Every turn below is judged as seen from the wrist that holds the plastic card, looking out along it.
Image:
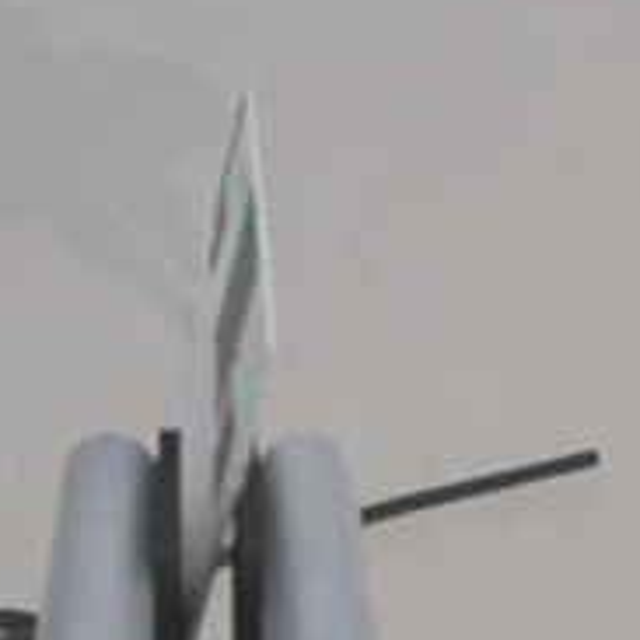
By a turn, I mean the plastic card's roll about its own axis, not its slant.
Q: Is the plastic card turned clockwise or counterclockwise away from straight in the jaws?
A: Clockwise
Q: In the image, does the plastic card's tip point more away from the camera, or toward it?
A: Away
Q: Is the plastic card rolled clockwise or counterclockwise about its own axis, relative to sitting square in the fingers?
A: Clockwise
